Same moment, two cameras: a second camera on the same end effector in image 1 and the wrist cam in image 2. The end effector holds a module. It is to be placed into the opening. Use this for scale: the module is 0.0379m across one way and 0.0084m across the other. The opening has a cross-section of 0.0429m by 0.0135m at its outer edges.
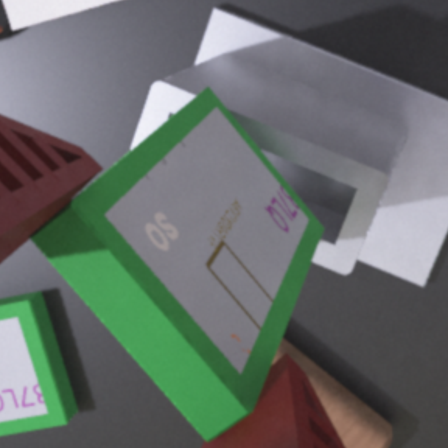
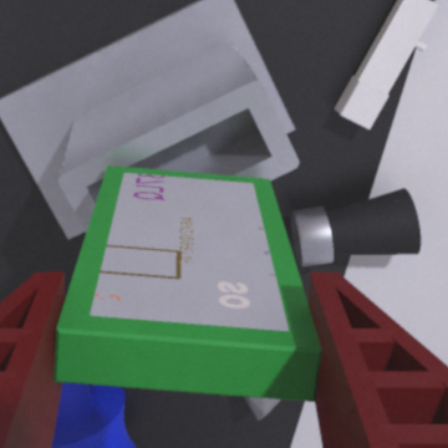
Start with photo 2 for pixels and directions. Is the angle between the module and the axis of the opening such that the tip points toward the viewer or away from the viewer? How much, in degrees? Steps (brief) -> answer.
Tip at (187, 188)
50 mm back along its center line: (187, 278)
If it were straight, that would be at (204, 281)
The difference has a component of 6.1 px toward the viewer
At about 5.23 px/mm, that's 6.1 / 5.23 = 1.2 mm
Its back end leans asin(1.2 / 50) = 1° that way, so its tip points away from the viewer
Answer: Away, 1 degree
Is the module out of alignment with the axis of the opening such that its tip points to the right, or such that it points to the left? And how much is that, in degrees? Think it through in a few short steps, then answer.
Tip at (187, 188)
50 mm back along its center line: (187, 278)
If it were straight, that would be at (204, 281)
The difference has a component of 16.7 px to the left
At about 5.66 px/mm, that's 16.7 / 5.66 = 3.0 mm
Its back end leans asin(3.0 / 50) = 3° that way, so its tip points to the right
Answer: Right, 3 degrees
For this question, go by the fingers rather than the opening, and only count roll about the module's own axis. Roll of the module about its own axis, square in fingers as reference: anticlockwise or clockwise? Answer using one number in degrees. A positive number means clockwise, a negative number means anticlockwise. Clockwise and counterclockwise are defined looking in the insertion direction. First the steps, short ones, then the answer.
Across its tip, its midline runs from (108, 182) to (265, 195)
Square in the fingers, that would run from (108, 188) to (265, 188)
So it's rolled about 5° clockwise
Answer: 5
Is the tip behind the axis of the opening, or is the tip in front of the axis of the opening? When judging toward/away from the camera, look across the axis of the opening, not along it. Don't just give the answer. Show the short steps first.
Photo 2: tip at (187, 188), opening at (179, 171)
Photo 1: tip at (252, 169), opening at (252, 178)
Let g be the gap along the axis, d the offset away from photo 2's camera, and s the offset to the right in photo 2
s ≈ 1.0 mm
In photo 2 it looks 4.2 mm out along the axis: 0.31 g + 0.95 d - 0.01 s = 4.2
In photo 1 it looks -1.3 mm out along the axis: 0.31 g - 0.94 d + 0.12 s = -1.3
Solving: g = 4.5 mm, d = 3.0 mm
Answer: Behind
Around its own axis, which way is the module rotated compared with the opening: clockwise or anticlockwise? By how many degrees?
Clockwise, 31 degrees
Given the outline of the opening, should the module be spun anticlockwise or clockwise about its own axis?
Anticlockwise
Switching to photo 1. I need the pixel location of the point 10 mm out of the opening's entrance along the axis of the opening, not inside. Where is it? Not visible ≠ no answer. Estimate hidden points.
(241, 189)
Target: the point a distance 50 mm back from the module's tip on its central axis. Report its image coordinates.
(194, 251)
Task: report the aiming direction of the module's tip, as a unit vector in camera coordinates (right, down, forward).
[0.10, -0.28, 0.95]
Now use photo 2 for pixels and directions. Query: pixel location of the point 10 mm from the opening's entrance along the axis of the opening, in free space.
(181, 185)
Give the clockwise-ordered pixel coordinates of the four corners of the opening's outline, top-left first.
(86, 186), (248, 107), (272, 156), (111, 234)
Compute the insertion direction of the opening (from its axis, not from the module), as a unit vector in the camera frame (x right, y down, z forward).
[-0.06, -0.21, 0.98]
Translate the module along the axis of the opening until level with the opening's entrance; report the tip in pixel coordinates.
(186, 182)
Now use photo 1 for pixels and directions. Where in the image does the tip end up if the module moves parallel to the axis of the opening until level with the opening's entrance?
(256, 164)
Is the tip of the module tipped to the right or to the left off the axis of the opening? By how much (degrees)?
Left, 2 degrees
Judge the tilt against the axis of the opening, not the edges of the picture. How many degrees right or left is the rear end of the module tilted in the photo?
2° right.
